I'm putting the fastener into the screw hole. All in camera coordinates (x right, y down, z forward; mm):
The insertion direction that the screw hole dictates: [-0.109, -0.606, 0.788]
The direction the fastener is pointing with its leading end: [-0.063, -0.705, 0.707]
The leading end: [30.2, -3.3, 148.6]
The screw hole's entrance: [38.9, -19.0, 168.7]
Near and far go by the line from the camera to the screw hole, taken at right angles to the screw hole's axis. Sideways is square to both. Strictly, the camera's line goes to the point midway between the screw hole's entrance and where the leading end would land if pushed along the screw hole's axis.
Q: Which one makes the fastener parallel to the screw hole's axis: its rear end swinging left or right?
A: right
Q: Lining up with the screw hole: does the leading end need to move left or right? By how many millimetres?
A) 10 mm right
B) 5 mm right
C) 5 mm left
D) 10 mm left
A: A
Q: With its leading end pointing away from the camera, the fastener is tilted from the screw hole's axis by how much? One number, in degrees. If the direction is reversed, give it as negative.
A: -5
